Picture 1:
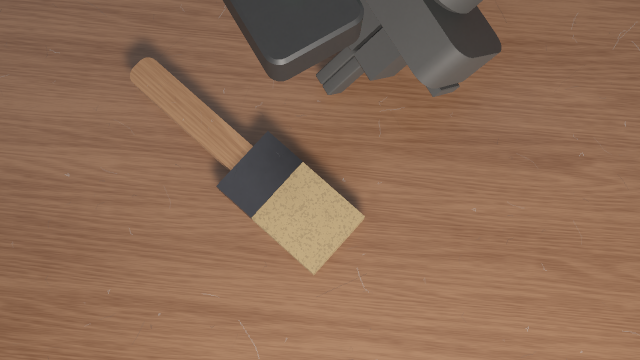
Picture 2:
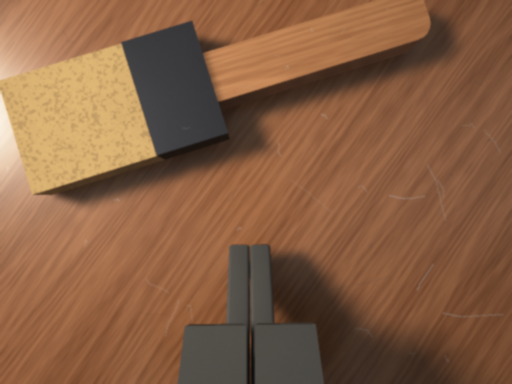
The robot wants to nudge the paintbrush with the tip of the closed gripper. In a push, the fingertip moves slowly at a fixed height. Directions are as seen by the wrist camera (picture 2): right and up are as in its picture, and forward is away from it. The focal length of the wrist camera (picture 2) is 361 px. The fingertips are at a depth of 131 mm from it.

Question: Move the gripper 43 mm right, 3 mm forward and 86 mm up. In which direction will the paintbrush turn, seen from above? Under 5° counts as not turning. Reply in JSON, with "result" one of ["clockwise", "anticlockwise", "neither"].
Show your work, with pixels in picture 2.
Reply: The push goes from (249, 253) to (364, 20).
In picture 2, it goes mostly up.
The center of mass is at (195, 88).
The push's line passes right of the center of mass.
Pushing up, right of the center of mass, turns it counterclockwise.
Answer: {"result": "anticlockwise"}

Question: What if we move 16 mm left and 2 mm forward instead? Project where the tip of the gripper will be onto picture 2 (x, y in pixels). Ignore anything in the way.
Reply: (207, 252)
